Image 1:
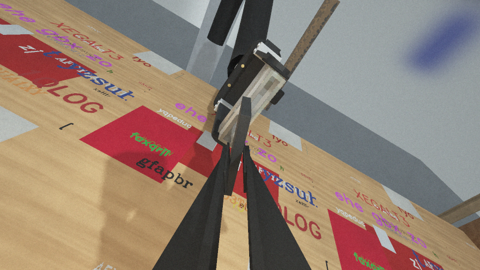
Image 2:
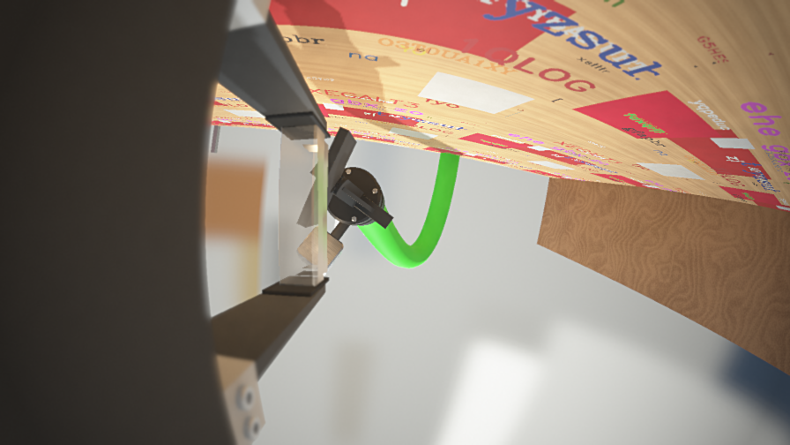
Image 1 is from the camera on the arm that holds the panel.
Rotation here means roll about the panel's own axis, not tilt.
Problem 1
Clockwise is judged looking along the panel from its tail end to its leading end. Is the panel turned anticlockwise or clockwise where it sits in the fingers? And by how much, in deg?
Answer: Clockwise, 12°
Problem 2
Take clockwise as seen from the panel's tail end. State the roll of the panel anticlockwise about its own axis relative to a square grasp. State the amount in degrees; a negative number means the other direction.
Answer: -12
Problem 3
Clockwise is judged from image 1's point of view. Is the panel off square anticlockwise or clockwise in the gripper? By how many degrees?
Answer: Clockwise, 12°
